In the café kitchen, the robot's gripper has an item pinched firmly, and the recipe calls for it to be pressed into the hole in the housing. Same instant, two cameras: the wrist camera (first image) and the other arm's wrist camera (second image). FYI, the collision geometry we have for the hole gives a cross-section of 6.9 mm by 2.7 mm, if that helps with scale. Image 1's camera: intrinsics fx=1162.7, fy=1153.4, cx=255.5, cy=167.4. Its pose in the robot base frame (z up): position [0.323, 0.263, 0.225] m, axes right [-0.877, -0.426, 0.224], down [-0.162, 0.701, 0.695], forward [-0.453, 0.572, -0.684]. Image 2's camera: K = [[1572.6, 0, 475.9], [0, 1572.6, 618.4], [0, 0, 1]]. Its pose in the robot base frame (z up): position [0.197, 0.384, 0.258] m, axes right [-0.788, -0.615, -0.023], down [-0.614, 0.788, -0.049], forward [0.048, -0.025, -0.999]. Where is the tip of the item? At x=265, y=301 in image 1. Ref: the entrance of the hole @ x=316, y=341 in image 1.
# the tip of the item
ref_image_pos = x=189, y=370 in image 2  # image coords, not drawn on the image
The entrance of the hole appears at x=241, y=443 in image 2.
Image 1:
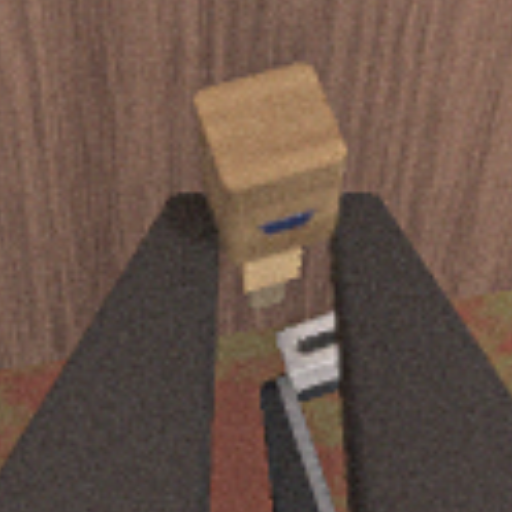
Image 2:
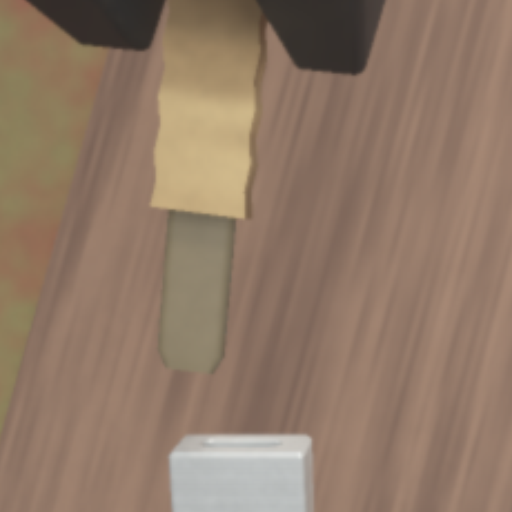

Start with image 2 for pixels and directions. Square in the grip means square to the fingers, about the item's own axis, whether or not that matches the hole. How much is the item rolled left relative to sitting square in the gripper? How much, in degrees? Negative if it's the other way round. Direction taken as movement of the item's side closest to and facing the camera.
-18

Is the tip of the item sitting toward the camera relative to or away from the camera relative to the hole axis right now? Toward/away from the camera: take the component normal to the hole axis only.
away

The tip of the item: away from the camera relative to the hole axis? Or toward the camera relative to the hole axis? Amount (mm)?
away, 8.1 mm

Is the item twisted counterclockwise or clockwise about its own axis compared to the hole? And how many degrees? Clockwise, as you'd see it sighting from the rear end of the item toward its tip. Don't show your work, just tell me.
0°

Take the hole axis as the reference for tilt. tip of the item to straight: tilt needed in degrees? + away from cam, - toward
+4°

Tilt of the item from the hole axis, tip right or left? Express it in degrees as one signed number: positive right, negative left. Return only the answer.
-8

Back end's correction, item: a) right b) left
b

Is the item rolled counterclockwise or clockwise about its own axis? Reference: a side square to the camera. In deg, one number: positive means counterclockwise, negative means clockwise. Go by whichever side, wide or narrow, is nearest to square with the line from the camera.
-9
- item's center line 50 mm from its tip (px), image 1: x=269, y=148
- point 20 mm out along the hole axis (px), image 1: x=310, y=312
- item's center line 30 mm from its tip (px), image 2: x=218, y=19
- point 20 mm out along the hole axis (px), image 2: x=229, y=205
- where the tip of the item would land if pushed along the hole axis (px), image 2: x=192, y=425
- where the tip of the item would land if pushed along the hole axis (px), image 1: x=268, y=309

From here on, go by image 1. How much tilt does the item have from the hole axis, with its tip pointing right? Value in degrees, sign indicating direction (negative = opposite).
-5

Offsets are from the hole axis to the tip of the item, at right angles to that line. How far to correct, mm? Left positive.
-7.4 mm

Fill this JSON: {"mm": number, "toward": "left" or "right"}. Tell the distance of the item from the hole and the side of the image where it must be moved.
{"mm": 7.4, "toward": "right"}
